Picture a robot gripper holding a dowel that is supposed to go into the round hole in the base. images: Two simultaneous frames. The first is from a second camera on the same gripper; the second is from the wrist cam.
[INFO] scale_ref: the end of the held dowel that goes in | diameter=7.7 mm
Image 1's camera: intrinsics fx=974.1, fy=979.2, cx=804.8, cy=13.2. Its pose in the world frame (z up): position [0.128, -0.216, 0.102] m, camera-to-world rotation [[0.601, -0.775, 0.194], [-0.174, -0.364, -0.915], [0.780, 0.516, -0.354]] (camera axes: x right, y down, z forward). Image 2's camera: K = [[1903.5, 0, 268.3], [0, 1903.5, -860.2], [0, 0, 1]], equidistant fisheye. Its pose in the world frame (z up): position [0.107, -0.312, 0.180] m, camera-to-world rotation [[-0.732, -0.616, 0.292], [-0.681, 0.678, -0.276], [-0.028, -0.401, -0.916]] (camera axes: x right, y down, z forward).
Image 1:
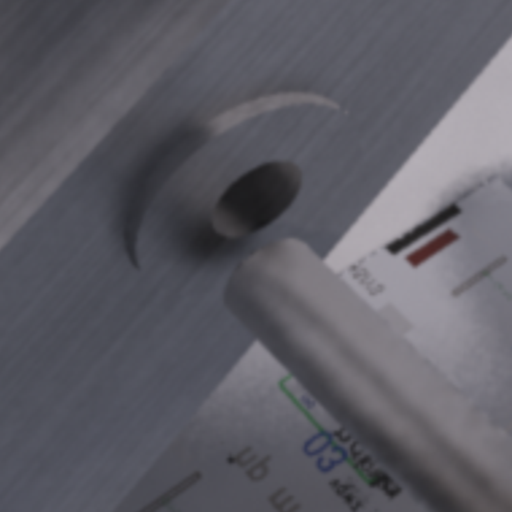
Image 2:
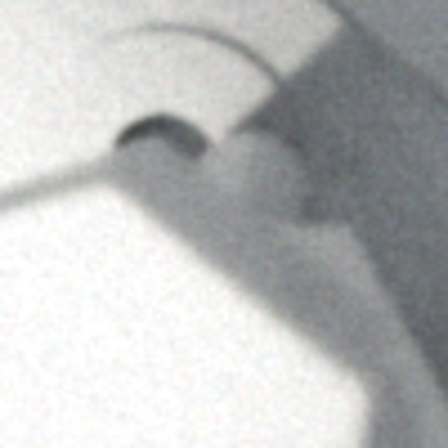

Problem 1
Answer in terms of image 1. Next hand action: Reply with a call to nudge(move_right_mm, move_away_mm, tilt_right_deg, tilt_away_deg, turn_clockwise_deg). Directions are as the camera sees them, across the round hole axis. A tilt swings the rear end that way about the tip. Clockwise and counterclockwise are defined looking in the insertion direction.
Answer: nudge(3.7, -5.0, -1, 2, 0)
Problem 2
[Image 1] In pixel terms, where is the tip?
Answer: (263, 272)
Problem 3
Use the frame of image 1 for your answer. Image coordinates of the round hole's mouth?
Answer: (258, 198)
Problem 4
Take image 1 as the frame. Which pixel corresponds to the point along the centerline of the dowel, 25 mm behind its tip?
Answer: (450, 456)
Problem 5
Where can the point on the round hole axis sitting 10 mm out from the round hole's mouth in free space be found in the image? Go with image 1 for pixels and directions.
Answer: (328, 269)
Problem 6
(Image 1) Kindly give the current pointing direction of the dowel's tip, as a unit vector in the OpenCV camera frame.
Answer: [-0.80, -0.48, 0.37]
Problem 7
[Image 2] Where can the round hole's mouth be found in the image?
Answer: (162, 166)
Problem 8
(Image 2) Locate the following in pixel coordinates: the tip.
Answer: (249, 185)
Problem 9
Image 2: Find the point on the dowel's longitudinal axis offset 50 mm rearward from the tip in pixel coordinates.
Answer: (159, 326)
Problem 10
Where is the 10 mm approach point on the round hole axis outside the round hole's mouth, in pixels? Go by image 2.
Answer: (149, 185)
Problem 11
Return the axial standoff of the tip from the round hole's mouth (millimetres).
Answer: 2.8 mm
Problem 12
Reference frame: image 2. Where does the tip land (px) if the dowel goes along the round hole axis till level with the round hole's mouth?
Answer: (251, 180)
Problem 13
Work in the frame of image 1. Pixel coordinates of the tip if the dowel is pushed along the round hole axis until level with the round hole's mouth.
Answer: (245, 253)
